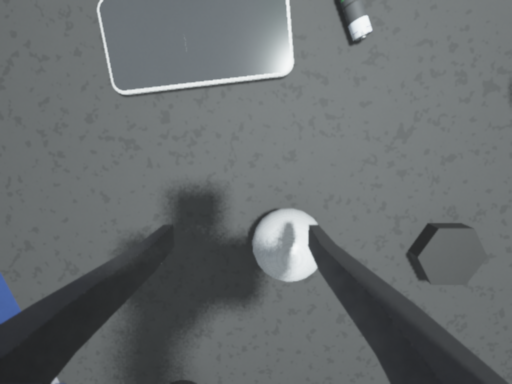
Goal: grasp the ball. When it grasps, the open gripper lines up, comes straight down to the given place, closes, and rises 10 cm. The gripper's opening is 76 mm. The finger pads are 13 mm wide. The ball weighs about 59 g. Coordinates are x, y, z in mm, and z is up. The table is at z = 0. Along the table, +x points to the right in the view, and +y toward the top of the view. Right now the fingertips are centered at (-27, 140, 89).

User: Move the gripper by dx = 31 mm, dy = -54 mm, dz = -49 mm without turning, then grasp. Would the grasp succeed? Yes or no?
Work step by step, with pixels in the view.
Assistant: Open fingertips: (236, 279) and (334, 279)
Their height above the table: 40 mm
Way in: clear.
The fingers overlap it by 11 mm from their tips.
They meet a corner or a slope.
That's too steep for friction to hold.
Answer: No
